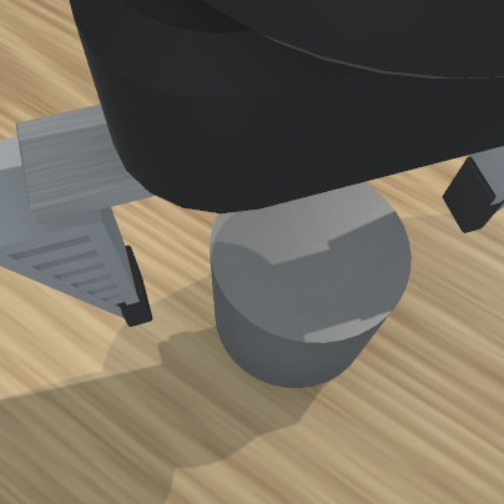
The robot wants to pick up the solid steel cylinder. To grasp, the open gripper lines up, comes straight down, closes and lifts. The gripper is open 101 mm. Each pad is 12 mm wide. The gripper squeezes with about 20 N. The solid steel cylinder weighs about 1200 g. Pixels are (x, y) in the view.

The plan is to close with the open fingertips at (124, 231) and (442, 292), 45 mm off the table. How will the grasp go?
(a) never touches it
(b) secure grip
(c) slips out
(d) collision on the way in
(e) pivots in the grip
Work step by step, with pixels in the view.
Way in: clear.
The fingers overlap it by 9 mm from their tips.
Width at the pads: 59 mm
Once gripped, the pads press on it head-on.
Weight: about 1200 g
Center of mass: (299, 283), 2 mm horizontally from the middle of where it's gripped
The pads can hold that.
Answer: b
